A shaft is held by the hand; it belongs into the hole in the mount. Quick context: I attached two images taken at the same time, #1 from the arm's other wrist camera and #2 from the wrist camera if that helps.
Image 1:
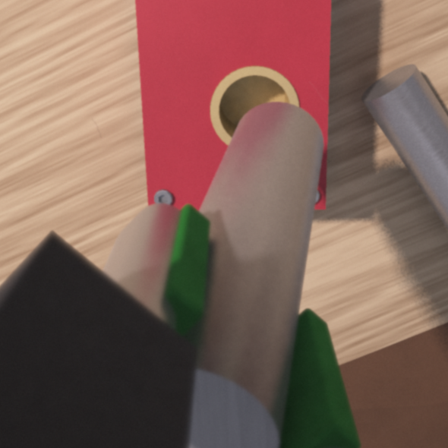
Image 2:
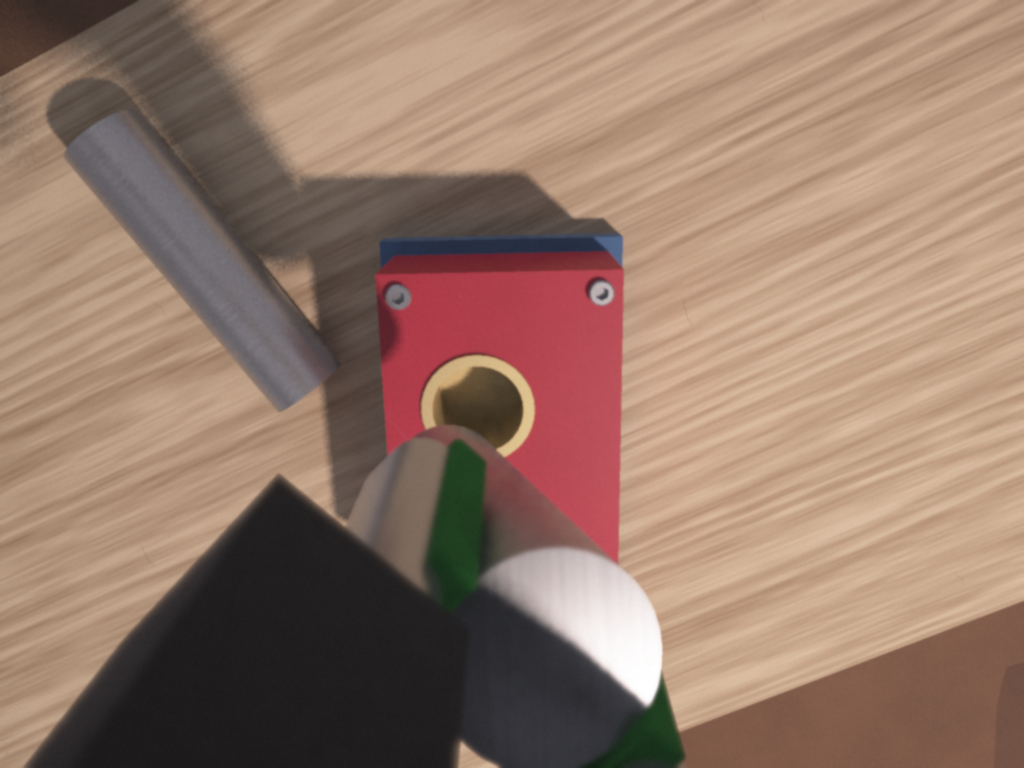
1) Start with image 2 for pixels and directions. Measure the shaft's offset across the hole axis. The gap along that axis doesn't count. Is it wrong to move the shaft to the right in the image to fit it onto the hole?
No

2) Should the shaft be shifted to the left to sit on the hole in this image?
No

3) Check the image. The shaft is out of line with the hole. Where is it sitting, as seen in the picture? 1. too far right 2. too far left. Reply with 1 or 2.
2

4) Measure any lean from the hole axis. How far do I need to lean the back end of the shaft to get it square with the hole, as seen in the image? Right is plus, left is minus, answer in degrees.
-9°

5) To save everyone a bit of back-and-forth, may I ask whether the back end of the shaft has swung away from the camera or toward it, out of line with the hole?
Toward

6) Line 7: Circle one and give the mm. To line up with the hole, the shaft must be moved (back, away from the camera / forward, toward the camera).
Forward, toward the camera, 1.4 mm

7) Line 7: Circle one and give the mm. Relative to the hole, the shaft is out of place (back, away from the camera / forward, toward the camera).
Back, away from the camera, 1.4 mm

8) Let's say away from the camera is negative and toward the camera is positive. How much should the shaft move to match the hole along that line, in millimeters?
+1.4 mm
